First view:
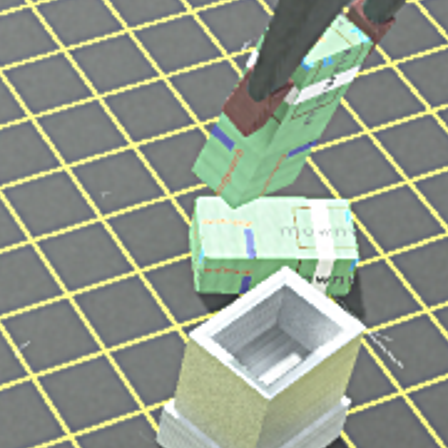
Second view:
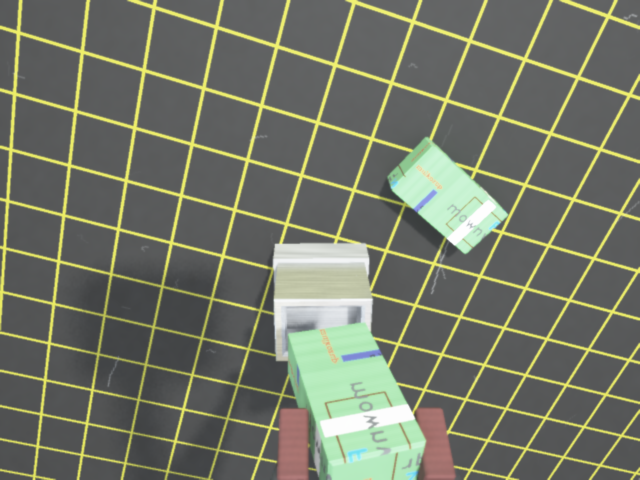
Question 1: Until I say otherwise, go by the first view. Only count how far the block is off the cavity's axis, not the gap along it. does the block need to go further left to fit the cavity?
no

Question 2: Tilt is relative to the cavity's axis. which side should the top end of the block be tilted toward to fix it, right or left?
left

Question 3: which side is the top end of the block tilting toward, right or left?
right

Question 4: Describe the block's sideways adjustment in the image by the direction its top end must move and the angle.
Left, 12.9°

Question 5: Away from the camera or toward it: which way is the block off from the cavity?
away

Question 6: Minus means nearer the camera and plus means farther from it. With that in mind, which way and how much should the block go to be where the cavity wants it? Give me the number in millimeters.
-10 mm

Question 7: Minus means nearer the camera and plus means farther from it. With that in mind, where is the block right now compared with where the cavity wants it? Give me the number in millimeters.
+10 mm

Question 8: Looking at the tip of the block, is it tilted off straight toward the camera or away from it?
Toward
